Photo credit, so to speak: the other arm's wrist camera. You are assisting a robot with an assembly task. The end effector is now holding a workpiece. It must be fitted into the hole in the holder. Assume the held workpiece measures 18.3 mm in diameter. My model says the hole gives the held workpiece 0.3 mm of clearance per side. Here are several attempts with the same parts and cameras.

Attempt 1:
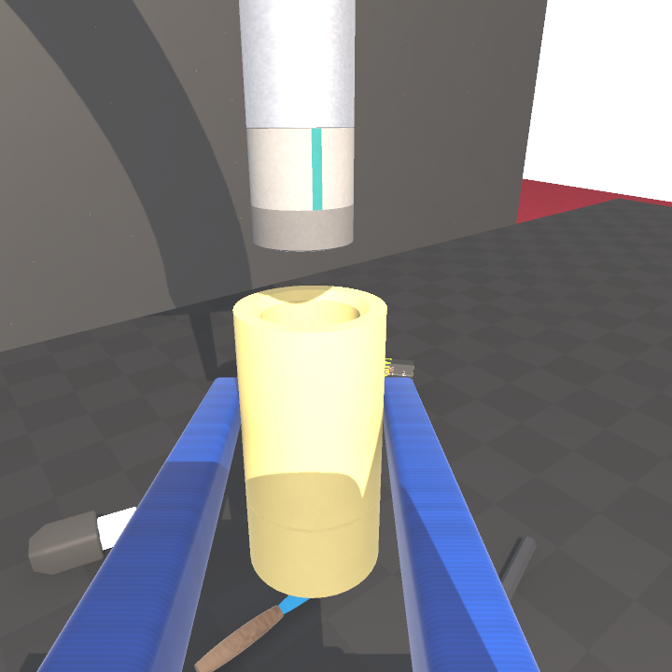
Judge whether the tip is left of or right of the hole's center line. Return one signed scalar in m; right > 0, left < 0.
-0.001

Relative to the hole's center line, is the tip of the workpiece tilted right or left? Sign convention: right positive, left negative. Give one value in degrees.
0

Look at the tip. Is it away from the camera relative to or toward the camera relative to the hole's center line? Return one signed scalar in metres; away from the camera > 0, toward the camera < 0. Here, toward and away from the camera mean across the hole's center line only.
0.001

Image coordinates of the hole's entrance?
(310, 306)

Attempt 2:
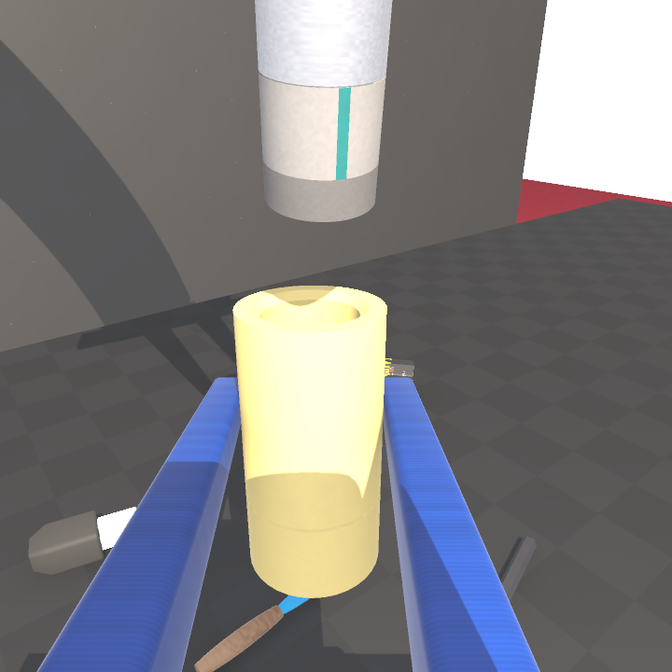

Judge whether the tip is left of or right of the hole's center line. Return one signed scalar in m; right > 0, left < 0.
0.002

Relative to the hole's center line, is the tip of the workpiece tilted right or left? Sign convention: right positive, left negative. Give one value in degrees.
-1

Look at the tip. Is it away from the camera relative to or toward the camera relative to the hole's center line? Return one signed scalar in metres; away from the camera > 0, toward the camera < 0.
-0.006

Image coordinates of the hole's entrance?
(310, 306)

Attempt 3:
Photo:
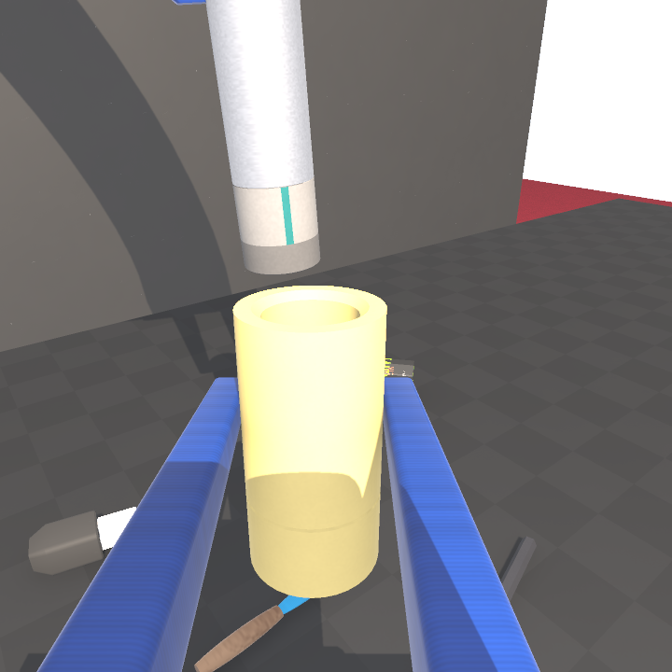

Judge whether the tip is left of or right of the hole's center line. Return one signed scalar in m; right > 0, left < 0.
-0.006

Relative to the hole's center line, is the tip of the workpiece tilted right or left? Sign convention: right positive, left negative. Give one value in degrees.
4

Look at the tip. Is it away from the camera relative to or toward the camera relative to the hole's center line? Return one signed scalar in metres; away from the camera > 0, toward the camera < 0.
0.031

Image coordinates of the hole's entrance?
(310, 306)
